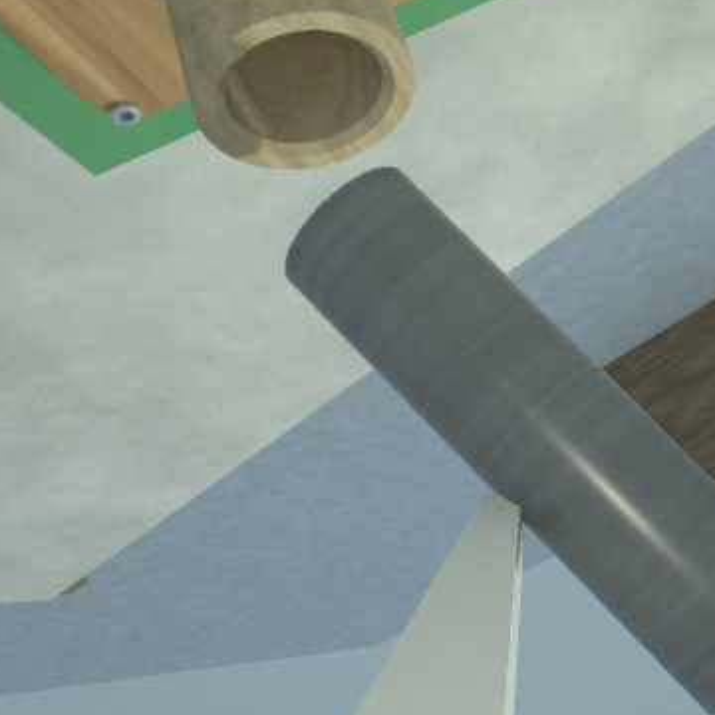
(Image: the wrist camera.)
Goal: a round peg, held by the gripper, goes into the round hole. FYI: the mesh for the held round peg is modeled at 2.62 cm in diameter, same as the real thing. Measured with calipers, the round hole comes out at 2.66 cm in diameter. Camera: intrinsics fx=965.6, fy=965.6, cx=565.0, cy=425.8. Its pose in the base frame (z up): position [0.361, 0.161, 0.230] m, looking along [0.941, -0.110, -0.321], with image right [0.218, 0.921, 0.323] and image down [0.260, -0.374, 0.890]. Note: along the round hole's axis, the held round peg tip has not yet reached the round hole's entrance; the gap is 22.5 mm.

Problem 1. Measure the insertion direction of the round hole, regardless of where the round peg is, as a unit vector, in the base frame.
[0.00, 0.00, -1.00]
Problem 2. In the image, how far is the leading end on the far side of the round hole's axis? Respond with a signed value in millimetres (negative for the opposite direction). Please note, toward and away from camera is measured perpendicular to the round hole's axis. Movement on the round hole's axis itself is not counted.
6.0
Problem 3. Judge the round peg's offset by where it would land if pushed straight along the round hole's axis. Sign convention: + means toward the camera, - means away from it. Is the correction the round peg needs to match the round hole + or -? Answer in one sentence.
The correction is +.
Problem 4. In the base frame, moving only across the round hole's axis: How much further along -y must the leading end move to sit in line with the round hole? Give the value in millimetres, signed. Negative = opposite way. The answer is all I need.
-1.6
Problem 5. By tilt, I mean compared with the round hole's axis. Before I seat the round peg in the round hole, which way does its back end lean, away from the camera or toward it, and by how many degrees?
Away from the camera, by 7 degrees.
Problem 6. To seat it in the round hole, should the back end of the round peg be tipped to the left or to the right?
left
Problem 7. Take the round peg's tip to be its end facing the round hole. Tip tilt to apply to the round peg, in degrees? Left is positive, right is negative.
-26°
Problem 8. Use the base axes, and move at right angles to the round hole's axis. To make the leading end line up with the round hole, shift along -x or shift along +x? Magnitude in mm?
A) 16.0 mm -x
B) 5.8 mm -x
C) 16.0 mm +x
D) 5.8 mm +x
B
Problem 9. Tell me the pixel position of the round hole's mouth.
(307, 98)
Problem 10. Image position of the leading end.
(347, 228)
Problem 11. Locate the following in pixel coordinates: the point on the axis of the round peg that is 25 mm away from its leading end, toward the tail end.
(450, 332)
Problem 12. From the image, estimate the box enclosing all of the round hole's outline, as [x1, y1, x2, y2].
[226, 38, 385, 150]
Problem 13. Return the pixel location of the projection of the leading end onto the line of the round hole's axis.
(341, 207)
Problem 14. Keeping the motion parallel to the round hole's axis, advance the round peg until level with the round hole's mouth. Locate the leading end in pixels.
(315, 121)
